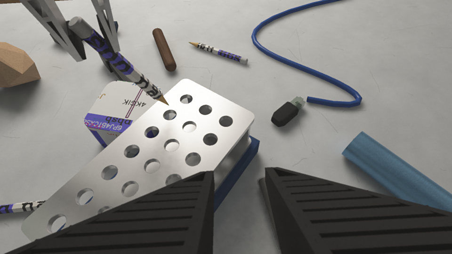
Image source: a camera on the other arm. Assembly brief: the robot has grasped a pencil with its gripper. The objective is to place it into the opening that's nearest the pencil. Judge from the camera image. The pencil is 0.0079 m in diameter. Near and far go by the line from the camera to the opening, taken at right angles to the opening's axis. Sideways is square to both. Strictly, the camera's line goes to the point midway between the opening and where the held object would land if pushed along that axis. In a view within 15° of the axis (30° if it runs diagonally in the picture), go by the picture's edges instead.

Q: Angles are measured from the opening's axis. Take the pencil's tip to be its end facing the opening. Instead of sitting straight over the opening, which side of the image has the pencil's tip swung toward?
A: Right

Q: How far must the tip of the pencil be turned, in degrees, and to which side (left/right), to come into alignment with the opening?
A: 21 degrees, left

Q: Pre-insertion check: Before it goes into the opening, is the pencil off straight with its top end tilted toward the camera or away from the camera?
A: Its top end is tilted 3° toward the camera.

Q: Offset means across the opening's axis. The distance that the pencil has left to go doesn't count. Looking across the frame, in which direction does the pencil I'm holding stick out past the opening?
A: To the right.

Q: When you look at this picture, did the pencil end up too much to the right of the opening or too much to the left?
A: right

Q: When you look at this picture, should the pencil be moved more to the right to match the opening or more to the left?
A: left

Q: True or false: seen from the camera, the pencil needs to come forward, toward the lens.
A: True
